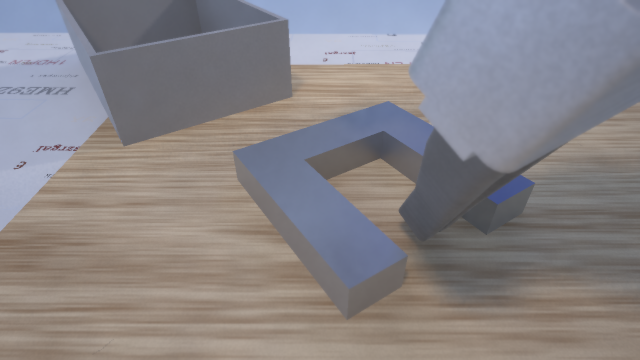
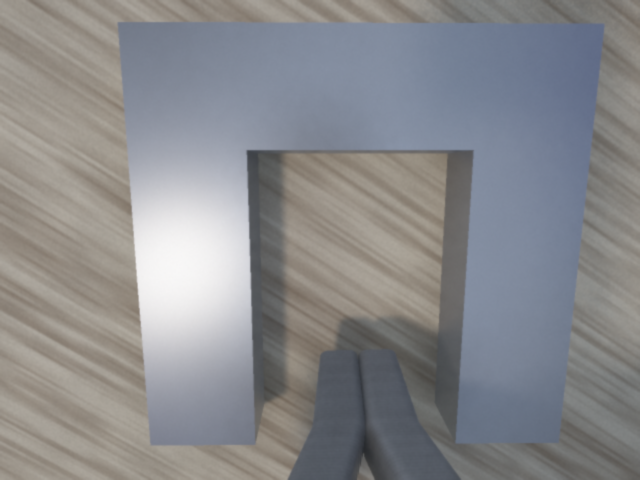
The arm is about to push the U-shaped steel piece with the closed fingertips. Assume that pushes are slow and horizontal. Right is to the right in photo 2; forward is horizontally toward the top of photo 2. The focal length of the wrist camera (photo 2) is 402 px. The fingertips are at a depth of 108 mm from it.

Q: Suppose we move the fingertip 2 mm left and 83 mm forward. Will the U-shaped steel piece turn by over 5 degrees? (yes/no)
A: no

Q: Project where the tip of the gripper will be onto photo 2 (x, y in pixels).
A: (352, 41)

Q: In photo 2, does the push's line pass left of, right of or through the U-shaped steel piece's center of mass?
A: Through it

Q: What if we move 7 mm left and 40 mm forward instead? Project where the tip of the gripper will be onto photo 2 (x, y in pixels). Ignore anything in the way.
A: (331, 224)

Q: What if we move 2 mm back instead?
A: (356, 377)

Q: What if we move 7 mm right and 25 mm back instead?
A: (379, 456)
